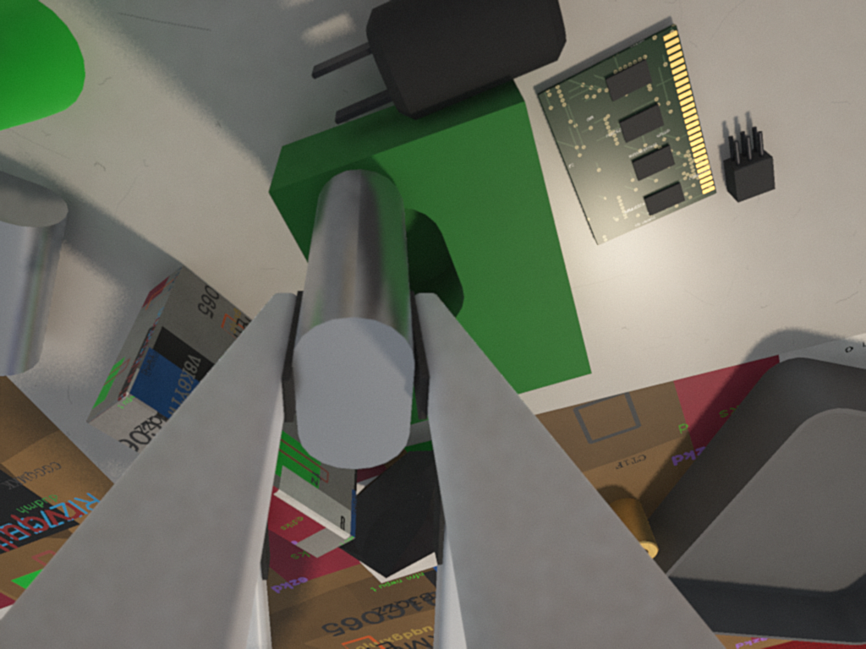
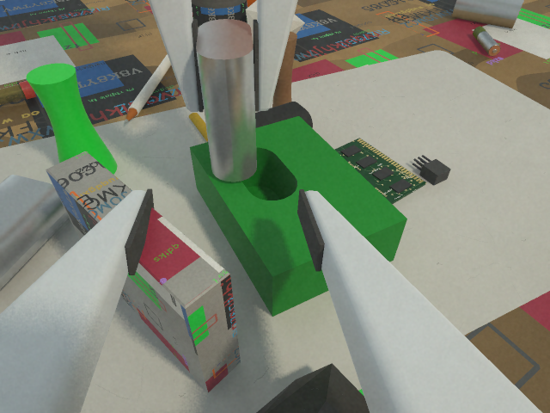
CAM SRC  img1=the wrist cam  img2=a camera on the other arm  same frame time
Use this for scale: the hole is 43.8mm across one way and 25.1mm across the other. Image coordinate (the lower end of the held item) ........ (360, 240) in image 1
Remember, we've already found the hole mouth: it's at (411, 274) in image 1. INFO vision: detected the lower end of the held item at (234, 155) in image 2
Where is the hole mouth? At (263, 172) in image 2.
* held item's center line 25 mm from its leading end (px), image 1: (358, 294)
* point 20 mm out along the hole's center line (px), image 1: (414, 317)
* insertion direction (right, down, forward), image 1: [-0.07, -0.62, 0.78]
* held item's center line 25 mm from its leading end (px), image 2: (230, 113)
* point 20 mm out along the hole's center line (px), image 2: (262, 139)
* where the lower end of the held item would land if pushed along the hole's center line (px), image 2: (234, 159)
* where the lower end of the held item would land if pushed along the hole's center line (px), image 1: (361, 236)
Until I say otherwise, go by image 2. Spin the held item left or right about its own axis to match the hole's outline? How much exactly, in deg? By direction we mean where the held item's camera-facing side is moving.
23° right
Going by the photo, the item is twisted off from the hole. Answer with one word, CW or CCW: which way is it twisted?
CW
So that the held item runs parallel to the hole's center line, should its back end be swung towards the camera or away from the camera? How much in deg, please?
0°
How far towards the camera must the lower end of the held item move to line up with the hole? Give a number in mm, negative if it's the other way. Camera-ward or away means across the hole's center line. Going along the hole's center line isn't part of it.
11.8
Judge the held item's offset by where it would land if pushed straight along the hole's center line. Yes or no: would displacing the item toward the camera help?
Yes
